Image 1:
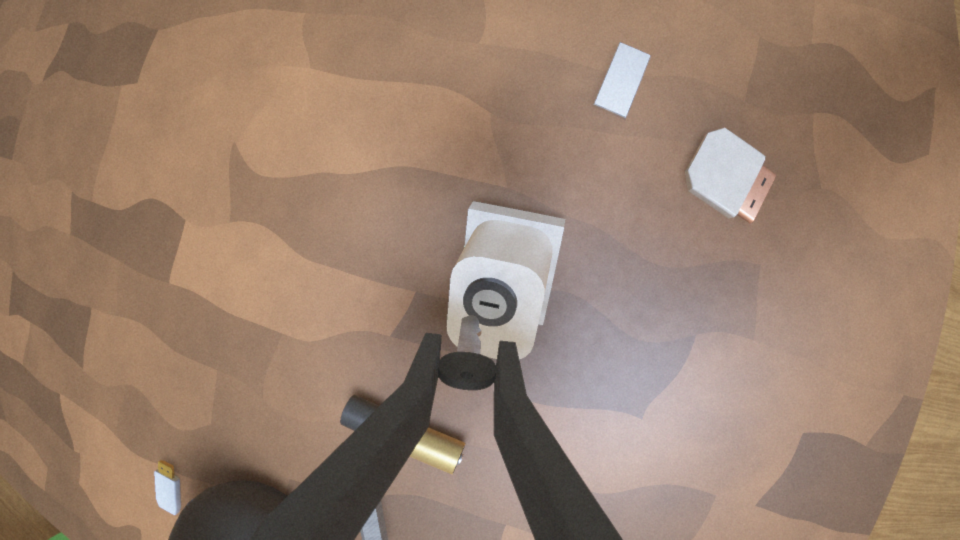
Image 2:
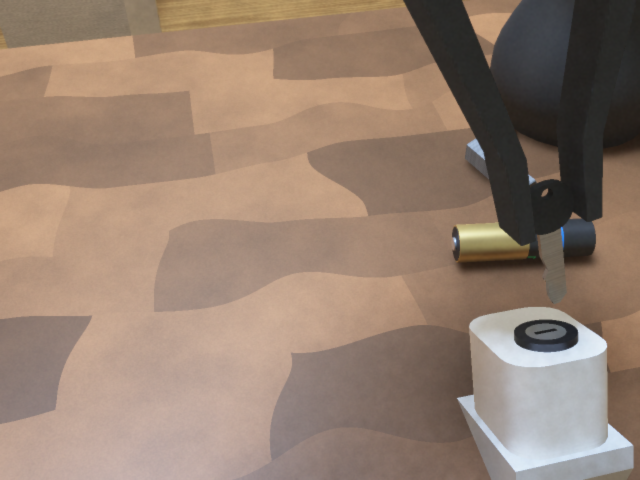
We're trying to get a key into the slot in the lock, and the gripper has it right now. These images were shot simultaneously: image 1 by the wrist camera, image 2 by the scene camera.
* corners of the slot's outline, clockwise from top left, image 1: [479, 300], [499, 304], [498, 308], [478, 304]
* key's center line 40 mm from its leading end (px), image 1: [466, 372]
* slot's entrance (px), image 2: [545, 331]
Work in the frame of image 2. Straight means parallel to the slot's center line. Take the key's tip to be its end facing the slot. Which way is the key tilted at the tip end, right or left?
Right
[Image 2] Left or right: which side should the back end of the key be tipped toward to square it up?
Right
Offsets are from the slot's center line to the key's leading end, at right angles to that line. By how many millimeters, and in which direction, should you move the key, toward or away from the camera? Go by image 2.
2.3 mm toward the camera
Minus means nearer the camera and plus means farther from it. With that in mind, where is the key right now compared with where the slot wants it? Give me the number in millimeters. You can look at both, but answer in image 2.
+2.3 mm
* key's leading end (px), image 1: [472, 317]
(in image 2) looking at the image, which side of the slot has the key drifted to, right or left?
right
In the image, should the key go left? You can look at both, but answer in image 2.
Yes
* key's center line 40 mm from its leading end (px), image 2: [546, 203]
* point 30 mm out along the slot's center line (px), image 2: [542, 251]
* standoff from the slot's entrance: 10.4 mm
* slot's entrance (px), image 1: [489, 304]
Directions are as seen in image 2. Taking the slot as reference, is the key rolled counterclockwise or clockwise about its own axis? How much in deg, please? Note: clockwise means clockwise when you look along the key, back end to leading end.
counterclockwise, 2°
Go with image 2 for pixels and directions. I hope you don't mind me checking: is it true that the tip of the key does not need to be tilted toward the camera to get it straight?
No
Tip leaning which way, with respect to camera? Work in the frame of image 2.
Away from the camera.
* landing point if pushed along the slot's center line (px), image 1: [478, 303]
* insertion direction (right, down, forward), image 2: [0.12, 0.95, 0.28]
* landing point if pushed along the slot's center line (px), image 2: [556, 329]
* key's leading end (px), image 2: [555, 301]
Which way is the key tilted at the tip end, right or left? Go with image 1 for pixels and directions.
Left
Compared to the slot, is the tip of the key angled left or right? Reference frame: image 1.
Left.
